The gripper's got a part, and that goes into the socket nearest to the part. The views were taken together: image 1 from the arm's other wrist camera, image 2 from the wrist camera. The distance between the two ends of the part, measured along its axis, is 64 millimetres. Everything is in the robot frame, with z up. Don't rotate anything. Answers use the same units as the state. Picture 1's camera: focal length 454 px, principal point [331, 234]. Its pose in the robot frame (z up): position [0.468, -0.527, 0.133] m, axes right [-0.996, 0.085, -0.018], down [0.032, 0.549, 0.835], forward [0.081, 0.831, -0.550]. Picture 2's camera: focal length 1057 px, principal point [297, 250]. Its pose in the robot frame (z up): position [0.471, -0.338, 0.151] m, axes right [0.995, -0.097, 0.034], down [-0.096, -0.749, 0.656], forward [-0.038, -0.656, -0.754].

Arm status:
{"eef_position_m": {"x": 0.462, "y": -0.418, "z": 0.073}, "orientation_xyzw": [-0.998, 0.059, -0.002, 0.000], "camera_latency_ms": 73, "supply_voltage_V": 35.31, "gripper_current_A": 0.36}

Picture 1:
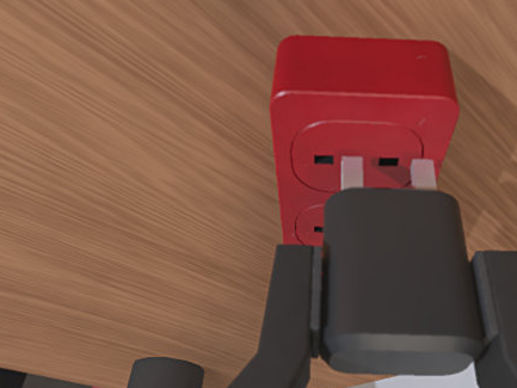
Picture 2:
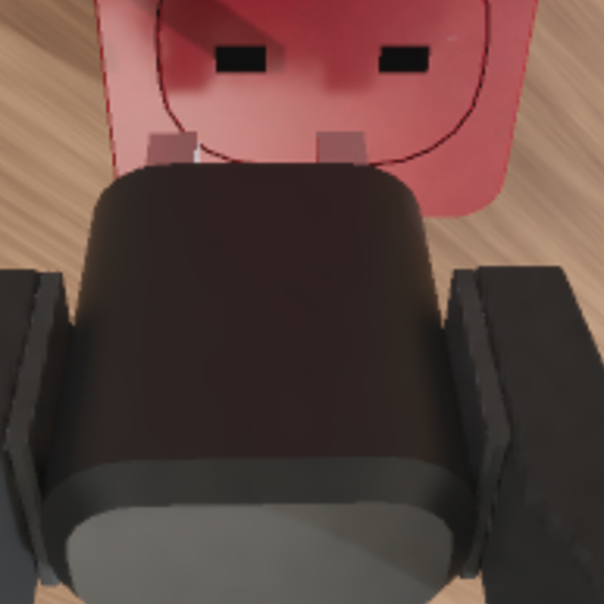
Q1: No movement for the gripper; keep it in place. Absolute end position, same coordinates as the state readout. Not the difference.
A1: {"x": 0.462, "y": -0.418, "z": 0.073}
